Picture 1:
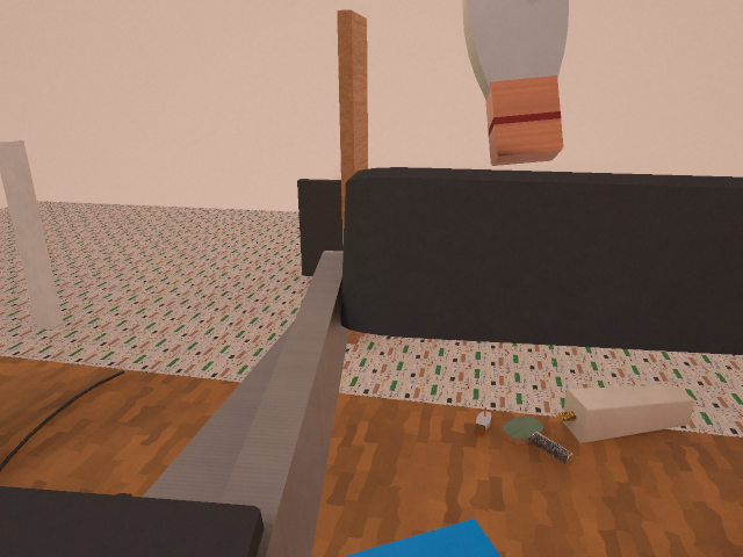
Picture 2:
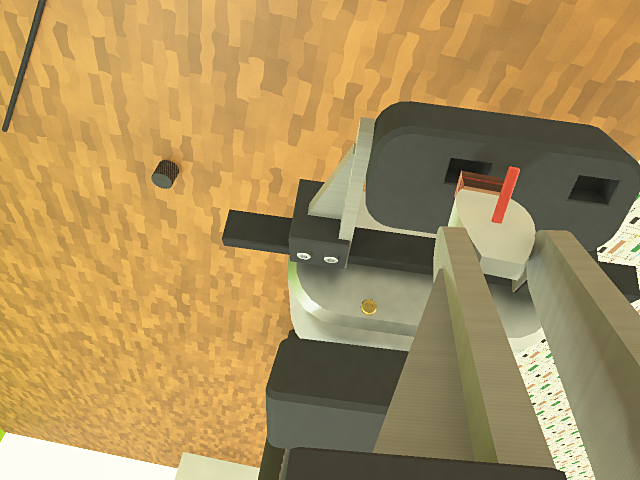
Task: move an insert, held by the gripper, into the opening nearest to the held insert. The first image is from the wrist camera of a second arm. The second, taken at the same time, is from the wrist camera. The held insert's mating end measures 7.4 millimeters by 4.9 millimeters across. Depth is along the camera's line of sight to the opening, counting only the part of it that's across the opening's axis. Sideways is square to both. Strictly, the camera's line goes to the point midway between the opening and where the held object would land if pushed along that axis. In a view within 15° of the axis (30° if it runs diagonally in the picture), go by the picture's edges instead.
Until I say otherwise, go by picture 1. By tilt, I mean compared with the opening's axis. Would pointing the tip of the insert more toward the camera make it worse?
Yes
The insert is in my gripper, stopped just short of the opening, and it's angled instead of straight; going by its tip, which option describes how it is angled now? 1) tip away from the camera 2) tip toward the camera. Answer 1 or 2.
2
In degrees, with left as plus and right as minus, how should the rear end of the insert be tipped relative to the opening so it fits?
-7.7°
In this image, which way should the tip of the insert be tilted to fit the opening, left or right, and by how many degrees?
Left, 7.7 degrees
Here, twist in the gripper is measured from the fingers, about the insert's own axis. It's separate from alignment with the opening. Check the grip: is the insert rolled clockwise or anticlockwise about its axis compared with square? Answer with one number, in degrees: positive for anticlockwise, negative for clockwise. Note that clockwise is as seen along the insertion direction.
-7.6
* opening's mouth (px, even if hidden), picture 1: (509, 186)
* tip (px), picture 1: (525, 158)
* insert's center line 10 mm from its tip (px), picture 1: (518, 74)
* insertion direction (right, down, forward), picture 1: [-0.04, 1.00, 0.07]
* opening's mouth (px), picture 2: (467, 173)
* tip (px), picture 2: (477, 186)
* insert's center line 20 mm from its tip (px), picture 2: (490, 232)
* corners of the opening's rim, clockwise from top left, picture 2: (451, 158), (491, 163), (483, 188), (444, 182)
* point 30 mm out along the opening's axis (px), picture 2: (503, 268)
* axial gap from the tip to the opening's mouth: 3 mm
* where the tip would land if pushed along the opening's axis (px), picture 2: (474, 178)
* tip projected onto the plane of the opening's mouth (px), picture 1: (524, 185)
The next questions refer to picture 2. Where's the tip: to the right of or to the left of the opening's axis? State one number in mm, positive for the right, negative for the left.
1
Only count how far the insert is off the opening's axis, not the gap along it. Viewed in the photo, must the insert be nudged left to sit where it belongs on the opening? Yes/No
Yes
